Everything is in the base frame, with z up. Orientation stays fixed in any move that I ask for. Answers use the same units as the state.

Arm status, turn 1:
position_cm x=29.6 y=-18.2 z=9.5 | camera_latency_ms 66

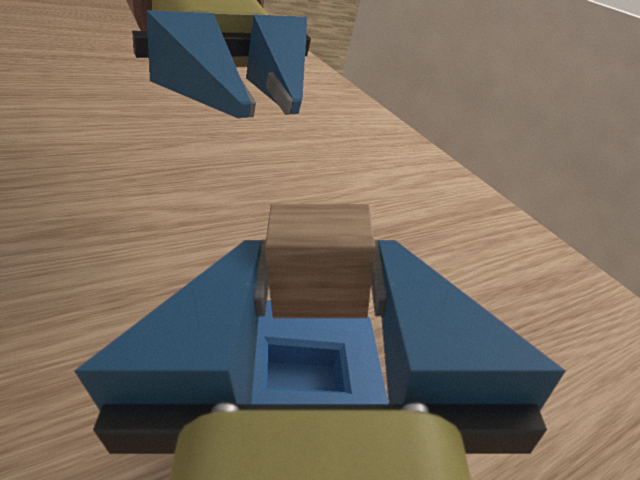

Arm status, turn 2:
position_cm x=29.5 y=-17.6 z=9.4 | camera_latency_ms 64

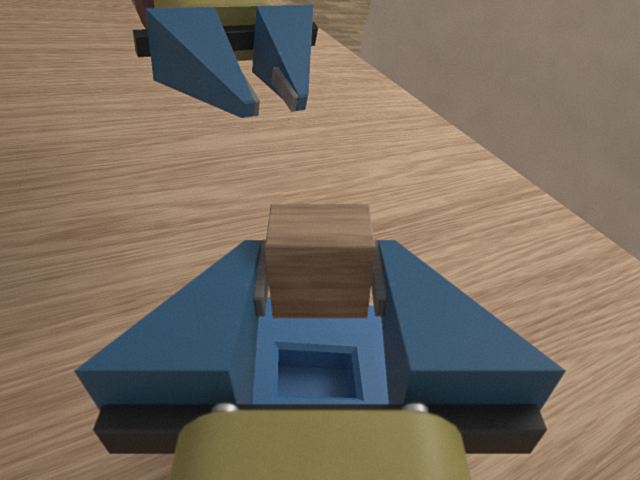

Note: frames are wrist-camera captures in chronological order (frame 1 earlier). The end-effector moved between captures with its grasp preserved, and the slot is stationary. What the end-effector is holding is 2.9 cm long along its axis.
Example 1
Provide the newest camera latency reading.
64 ms
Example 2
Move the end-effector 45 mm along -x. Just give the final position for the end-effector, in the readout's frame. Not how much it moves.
x=25.0 y=-17.6 z=9.4
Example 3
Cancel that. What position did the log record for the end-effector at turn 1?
x=29.6 y=-18.2 z=9.5
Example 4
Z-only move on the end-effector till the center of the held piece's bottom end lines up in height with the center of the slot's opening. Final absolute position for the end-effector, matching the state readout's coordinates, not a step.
x=29.5 y=-17.6 z=5.3
